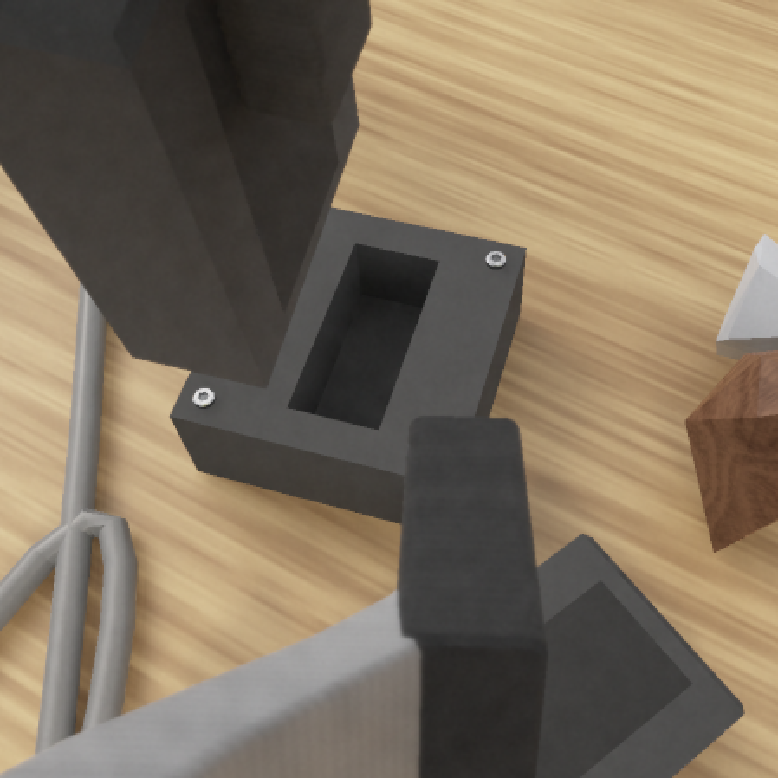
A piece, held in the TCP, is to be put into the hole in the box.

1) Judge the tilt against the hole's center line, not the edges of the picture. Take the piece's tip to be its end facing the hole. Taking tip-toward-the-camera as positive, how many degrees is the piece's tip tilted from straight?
-7 degrees

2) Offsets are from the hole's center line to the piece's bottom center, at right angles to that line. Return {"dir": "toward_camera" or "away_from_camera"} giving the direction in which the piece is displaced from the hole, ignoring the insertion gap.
{"dir": "toward_camera"}

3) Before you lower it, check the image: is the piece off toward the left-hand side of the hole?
Yes

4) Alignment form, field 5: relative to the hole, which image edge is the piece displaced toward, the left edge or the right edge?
Left edge

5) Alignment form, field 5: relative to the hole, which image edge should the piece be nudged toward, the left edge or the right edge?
Right edge
